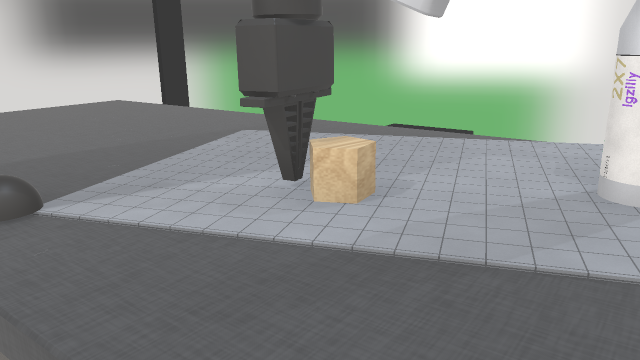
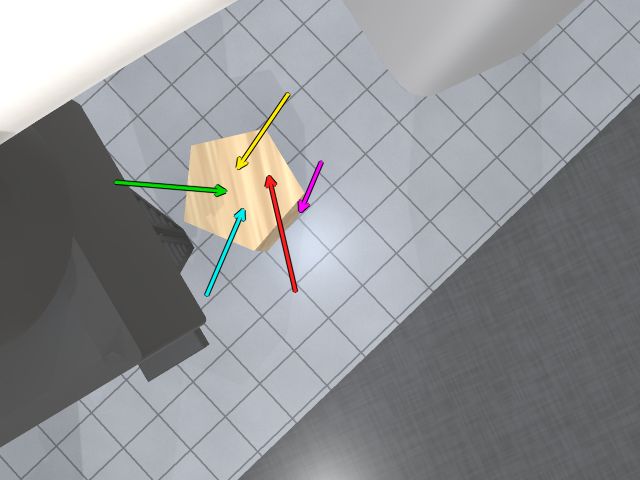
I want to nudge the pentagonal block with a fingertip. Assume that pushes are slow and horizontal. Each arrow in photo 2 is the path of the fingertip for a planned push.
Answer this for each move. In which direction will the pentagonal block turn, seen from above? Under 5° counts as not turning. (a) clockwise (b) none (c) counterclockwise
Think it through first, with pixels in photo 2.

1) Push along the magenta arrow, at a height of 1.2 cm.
Center of mass: [248, 194]
Path: [321, 162] to [300, 210]
Looking along the push, its line passes 2.5 cm left of the center of mass.
Pushing on the left turns it clockwise.
Answer: a
